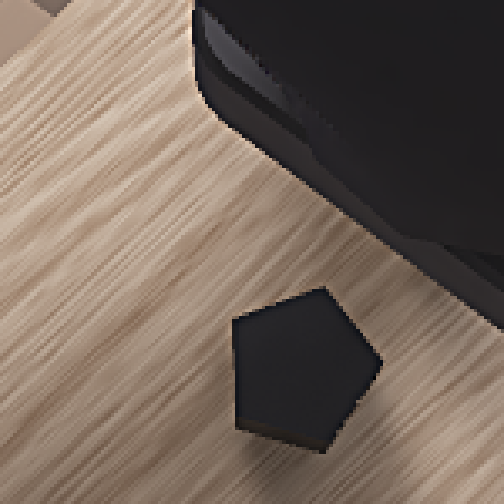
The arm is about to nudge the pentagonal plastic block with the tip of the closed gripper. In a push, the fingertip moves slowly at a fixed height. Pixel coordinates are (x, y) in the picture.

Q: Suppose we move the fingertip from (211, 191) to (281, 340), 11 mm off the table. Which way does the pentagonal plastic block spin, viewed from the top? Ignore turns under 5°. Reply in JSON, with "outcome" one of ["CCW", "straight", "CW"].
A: {"outcome": "straight"}
